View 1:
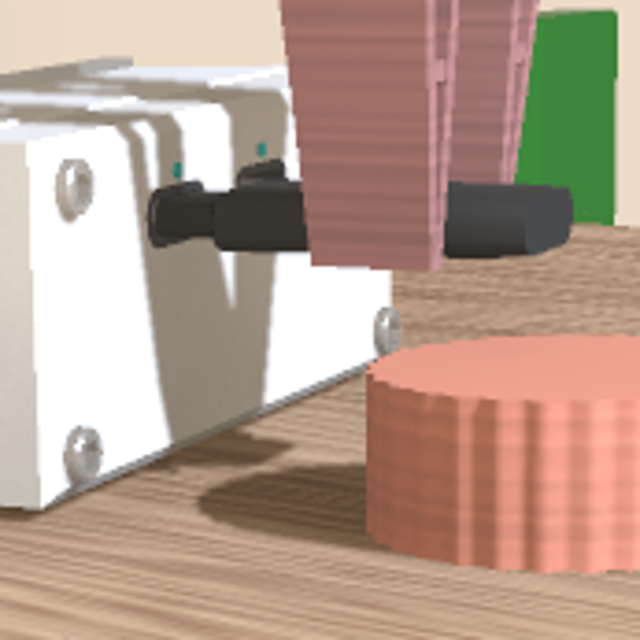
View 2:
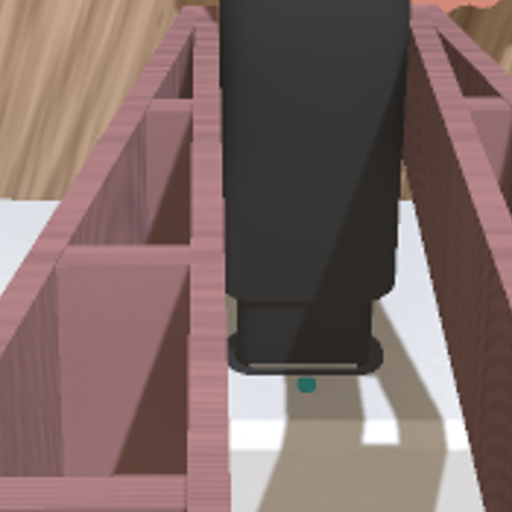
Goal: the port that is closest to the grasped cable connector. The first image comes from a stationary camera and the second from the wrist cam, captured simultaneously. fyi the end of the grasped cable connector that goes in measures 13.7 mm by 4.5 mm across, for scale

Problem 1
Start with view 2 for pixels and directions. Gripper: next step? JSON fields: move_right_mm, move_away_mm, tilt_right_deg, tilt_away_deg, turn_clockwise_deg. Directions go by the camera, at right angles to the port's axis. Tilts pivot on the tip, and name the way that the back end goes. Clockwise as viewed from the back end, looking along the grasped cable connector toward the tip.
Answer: {"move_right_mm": 0.0, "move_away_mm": 0.0, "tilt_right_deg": 0, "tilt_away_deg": 0, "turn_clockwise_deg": 0}
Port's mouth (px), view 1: (177, 213)
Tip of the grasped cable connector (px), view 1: (178, 213)
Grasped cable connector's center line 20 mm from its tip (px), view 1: (331, 217)
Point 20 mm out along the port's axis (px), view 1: (330, 216)
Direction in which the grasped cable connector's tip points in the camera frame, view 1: [-0.85, -0.09, 0.52]
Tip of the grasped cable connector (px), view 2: (302, 350)
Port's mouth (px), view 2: (302, 352)
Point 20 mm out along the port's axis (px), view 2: (308, 182)
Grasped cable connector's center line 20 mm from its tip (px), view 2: (308, 181)
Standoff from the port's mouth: 0 mm
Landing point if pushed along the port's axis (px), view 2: (302, 352)
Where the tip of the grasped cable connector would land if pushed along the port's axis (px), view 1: (177, 213)
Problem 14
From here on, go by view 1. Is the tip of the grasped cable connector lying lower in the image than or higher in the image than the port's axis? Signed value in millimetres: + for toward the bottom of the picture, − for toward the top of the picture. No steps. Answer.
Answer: 0
